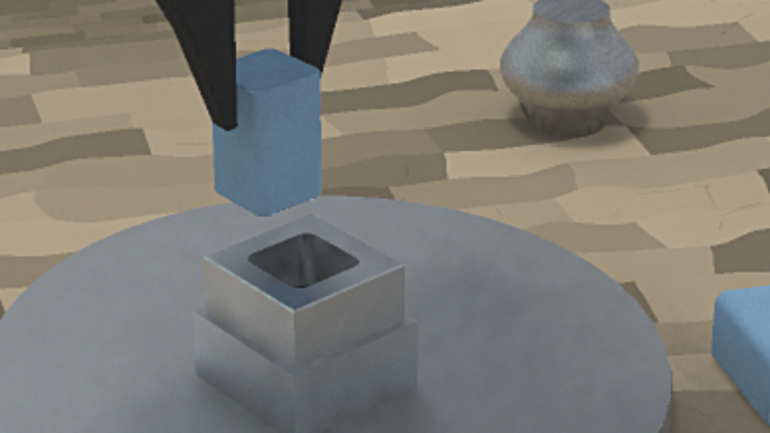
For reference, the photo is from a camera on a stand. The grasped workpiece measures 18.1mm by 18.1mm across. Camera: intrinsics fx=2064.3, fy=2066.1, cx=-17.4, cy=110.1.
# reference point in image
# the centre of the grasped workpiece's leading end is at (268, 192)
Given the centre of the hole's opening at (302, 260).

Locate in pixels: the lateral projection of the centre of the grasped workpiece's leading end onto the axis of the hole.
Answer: (301, 212)
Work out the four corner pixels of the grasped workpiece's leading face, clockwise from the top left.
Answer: (212, 190), (273, 167), (324, 194), (262, 218)
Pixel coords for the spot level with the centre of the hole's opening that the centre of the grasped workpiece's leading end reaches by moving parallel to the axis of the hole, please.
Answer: (269, 239)
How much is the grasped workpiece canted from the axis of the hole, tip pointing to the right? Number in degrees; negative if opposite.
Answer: -0.2
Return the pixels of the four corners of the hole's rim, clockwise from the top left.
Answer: (241, 257), (308, 230), (364, 262), (297, 291)
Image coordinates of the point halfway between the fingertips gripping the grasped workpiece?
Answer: (264, 112)
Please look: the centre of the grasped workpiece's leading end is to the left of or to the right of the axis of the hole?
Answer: Left
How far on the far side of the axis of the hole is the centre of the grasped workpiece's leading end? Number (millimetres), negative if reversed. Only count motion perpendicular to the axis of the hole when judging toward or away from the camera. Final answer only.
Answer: 9.5
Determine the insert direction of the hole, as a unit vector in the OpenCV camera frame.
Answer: [0.08, 0.90, 0.42]
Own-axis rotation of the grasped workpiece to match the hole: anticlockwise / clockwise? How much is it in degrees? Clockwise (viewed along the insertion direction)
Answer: 0.0 deg
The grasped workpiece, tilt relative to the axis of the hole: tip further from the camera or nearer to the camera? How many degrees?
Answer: Nearer, 0.1 deg
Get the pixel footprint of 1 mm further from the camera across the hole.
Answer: 2.3
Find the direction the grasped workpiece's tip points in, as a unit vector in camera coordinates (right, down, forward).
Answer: [0.08, 0.90, 0.42]
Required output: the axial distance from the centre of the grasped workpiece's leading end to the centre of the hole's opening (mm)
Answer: 11.7 mm
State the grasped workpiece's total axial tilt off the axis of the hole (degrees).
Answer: 0.2 deg
